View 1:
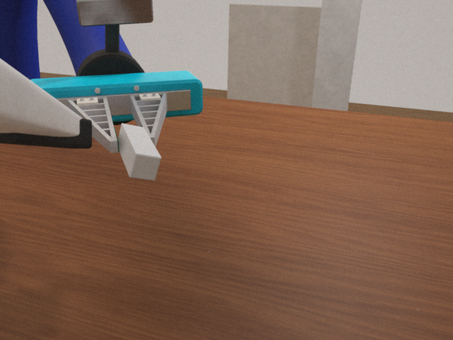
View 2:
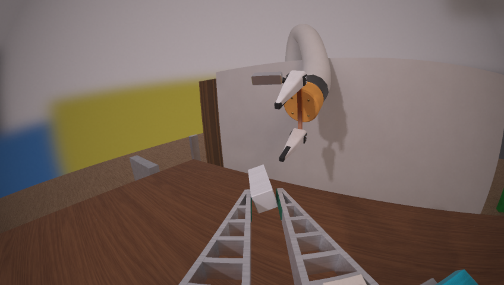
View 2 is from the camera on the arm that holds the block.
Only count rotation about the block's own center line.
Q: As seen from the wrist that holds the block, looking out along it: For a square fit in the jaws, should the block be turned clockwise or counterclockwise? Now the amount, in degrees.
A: Clockwise, 17.6 degrees
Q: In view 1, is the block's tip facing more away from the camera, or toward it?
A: Toward
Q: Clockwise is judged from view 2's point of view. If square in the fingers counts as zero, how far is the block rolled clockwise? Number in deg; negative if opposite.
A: -17.6
